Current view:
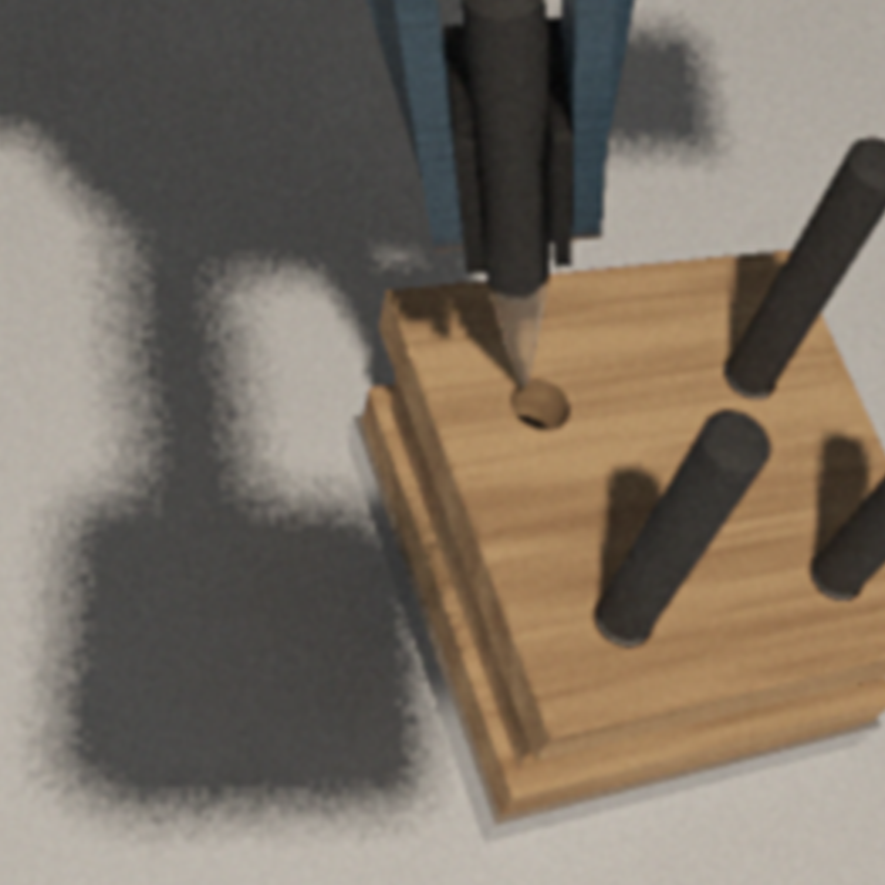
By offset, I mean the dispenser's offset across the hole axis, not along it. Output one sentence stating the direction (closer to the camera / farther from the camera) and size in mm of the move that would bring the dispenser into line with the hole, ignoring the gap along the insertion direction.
Move it 1 mm closer to the camera.
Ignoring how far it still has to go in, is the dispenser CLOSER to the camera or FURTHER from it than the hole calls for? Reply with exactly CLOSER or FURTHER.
FURTHER
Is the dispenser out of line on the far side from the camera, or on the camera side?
On the far side from the camera, 1 mm.
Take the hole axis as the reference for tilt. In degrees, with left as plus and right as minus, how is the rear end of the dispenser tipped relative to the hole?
+13°
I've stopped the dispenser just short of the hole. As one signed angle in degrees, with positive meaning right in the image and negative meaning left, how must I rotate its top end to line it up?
13°
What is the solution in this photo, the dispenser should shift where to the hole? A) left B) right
B
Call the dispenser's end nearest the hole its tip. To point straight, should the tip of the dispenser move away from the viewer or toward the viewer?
toward
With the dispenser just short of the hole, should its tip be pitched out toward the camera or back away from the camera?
Out toward the camera
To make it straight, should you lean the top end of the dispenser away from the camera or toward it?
away
